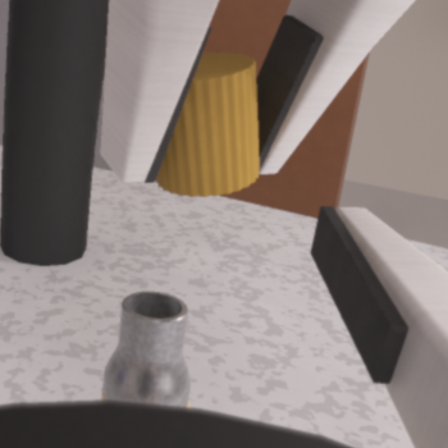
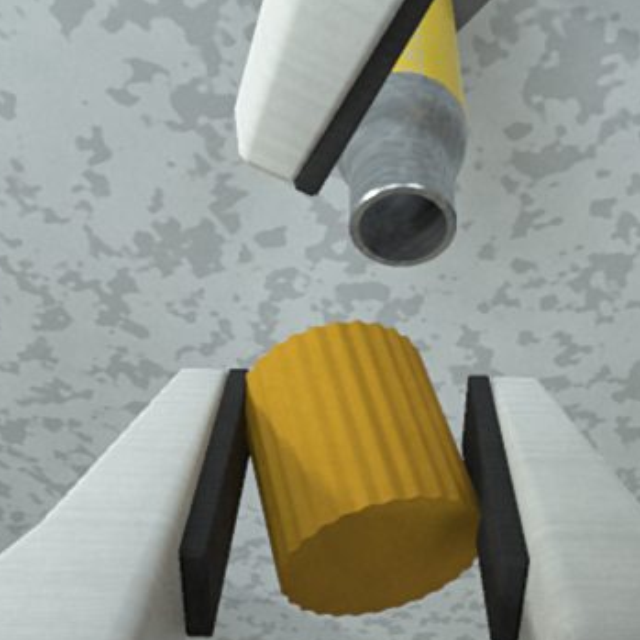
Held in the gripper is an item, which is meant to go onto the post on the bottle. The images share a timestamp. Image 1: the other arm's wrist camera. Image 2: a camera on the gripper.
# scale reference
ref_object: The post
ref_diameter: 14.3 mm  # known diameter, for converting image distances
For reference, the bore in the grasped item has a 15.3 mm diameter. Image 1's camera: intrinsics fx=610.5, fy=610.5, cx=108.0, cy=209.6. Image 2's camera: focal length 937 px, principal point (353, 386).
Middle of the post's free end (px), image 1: (155, 305)
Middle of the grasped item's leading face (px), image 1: (206, 175)
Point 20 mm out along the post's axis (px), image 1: (164, 217)
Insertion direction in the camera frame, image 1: [-0.07, 0.95, 0.31]
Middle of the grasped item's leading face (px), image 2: (332, 388)
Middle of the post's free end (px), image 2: (402, 228)
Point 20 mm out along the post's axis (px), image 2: (407, 339)
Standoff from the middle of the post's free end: 28.6 mm
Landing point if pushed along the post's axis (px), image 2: (337, 221)
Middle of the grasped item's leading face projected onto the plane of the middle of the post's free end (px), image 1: (190, 300)

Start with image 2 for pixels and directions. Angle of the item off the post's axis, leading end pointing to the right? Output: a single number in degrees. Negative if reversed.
-14.5

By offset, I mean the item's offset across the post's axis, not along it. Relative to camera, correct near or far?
Far

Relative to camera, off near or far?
Near

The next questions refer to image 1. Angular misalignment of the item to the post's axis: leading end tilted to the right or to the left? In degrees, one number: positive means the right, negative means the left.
10.9

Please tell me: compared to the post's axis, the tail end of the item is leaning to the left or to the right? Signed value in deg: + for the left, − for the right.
10.9
